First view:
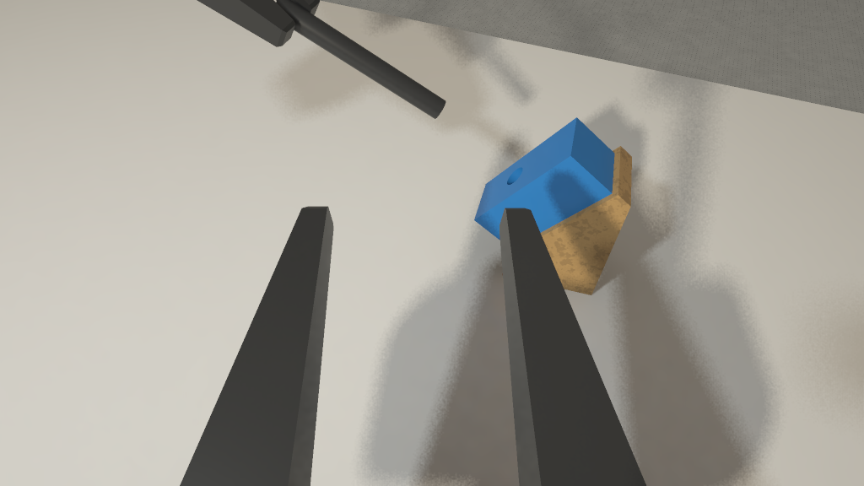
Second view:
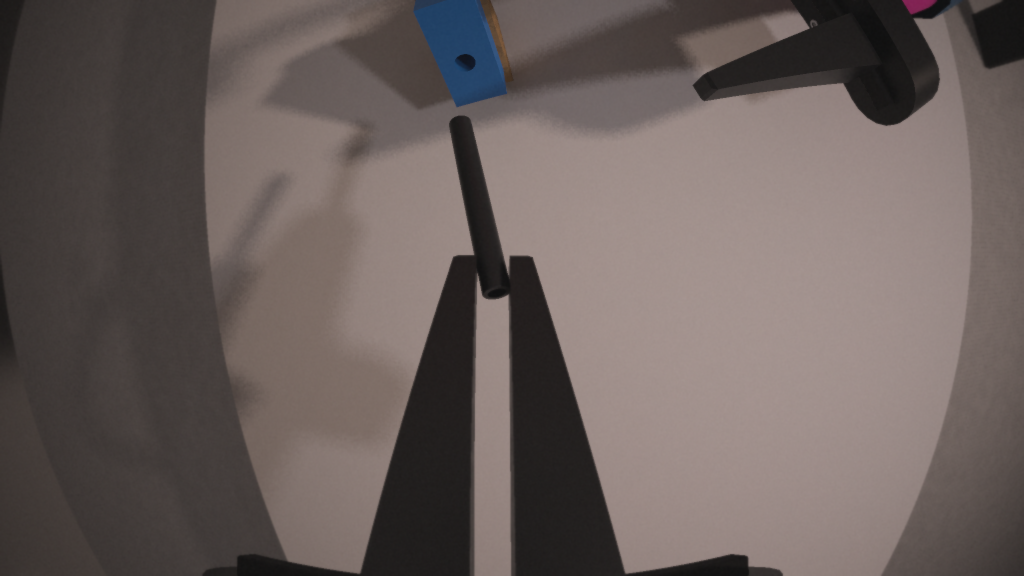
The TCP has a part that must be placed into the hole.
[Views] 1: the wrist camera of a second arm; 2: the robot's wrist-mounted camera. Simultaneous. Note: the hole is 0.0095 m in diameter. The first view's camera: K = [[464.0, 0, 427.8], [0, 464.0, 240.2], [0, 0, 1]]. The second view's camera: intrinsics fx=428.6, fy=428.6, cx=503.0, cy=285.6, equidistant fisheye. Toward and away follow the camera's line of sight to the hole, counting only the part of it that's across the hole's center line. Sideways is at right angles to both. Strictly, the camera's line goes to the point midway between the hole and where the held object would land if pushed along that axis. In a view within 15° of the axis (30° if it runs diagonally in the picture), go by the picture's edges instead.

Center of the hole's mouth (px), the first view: (514, 176)
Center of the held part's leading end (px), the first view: (440, 109)
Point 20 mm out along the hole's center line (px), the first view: (480, 147)
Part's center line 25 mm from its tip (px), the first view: (387, 76)
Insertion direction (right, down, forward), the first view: [0.77, 0.56, 0.30]
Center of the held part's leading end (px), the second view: (460, 123)
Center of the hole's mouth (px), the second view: (465, 62)
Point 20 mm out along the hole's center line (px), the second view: (465, 86)
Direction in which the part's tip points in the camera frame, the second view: [-0.20, -0.88, 0.44]
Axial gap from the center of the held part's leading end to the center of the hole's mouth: 43 mm
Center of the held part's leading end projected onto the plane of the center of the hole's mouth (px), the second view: (459, 66)
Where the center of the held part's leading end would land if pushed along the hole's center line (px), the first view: (514, 172)
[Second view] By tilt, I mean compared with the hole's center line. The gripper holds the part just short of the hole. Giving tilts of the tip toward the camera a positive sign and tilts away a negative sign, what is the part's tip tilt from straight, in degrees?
+3°
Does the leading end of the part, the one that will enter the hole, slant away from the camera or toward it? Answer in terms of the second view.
toward
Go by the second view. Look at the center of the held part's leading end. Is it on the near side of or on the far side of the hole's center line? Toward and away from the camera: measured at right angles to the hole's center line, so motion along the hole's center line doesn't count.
Far side
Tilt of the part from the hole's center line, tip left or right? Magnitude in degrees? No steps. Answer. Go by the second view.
7° left
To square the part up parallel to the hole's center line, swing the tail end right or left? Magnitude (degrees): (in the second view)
7° left
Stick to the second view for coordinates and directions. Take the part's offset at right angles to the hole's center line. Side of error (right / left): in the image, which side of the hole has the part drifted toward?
Left
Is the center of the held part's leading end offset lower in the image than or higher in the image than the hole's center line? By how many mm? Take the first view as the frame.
1 mm higher
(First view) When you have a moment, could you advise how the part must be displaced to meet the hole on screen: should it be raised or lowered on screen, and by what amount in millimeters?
Lowered, 1 mm
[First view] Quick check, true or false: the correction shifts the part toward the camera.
True
